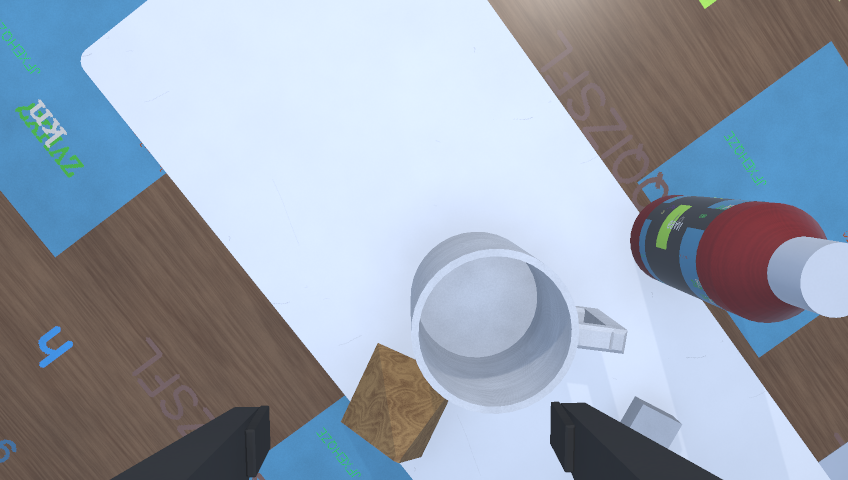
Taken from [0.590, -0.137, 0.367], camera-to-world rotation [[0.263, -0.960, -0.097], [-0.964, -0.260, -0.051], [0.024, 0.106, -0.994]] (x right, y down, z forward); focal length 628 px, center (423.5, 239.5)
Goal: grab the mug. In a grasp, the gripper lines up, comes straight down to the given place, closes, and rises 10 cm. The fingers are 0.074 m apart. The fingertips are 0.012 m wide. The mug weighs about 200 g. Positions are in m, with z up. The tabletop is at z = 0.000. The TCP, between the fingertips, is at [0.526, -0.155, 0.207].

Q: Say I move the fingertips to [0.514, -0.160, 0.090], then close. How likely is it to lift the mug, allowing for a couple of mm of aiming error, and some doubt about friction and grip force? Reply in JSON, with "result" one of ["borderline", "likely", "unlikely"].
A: {"result": "unlikely"}

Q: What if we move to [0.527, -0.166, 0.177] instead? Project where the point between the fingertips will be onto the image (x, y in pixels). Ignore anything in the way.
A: [443, 392]

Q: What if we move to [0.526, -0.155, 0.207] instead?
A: [410, 423]

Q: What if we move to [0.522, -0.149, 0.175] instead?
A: [388, 390]

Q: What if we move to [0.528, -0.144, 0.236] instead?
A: [363, 453]
